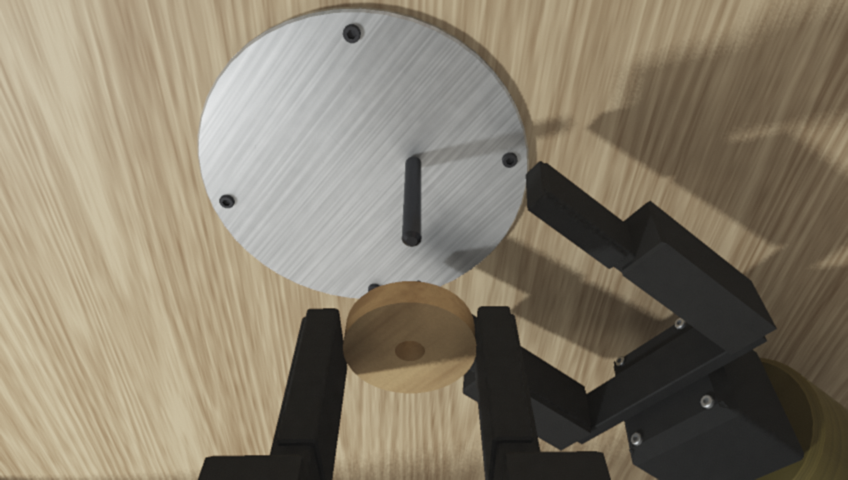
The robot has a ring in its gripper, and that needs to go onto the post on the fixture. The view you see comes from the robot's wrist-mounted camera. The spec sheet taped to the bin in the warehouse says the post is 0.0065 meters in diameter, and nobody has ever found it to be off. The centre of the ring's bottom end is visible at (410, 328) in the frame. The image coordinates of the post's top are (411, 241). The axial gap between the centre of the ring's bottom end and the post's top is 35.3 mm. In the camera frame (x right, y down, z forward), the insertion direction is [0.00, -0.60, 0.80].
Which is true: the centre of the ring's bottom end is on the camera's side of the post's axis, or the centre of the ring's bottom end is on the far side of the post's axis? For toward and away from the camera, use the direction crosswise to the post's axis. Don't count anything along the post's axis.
far side
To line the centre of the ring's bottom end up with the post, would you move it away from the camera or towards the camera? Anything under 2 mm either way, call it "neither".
towards
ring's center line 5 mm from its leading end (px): (410, 342)
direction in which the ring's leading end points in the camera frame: [-0.01, -0.60, 0.80]
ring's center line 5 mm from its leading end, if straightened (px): (409, 342)
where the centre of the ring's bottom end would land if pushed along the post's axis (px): (412, 249)
